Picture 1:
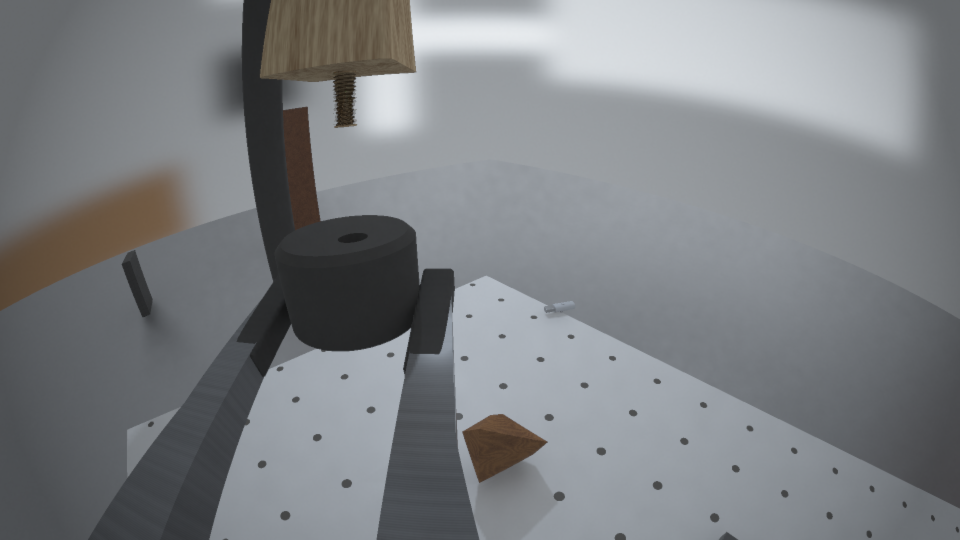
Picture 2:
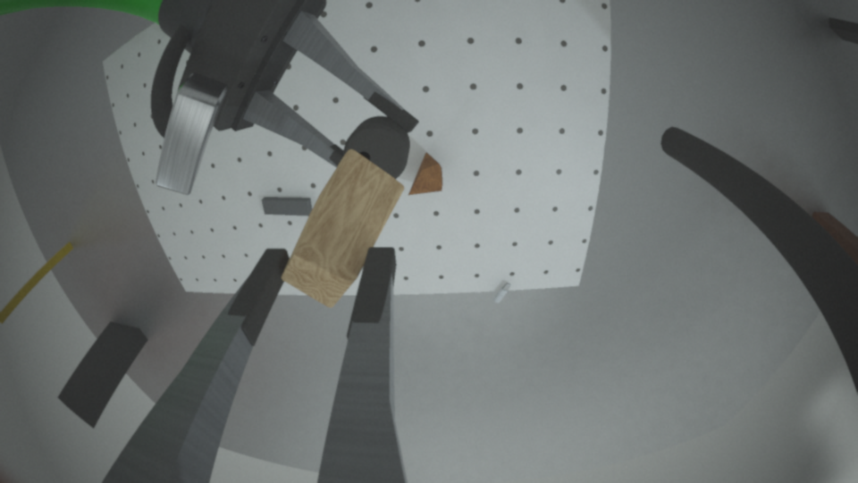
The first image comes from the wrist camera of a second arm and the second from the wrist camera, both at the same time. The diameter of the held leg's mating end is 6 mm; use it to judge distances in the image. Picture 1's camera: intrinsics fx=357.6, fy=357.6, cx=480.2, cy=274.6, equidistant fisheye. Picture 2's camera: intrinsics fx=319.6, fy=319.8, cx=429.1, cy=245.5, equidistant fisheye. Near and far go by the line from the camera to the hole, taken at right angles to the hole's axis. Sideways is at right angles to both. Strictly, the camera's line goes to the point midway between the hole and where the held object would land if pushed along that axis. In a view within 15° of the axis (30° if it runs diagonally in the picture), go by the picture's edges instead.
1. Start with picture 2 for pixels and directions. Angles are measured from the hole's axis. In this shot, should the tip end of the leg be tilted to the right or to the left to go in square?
It should be tilted to the left.
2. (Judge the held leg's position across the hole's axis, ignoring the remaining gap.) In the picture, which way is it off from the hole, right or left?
right
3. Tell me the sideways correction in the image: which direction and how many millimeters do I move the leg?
Left, 6.7 mm
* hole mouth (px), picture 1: [352, 237]
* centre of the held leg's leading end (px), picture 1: [345, 126]
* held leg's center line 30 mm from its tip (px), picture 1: [345, 9]
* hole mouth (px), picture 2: [363, 157]
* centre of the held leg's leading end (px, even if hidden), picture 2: [366, 180]
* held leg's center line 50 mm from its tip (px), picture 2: [337, 235]
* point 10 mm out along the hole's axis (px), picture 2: [360, 163]
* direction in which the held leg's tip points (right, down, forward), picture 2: [0.04, -0.57, 0.82]
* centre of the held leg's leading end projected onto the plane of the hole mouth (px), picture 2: [374, 161]
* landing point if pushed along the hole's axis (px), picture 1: [354, 229]
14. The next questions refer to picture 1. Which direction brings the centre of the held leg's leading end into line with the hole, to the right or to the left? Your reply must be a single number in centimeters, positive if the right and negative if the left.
-0.07
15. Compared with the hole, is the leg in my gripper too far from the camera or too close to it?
It's too far from the camera.
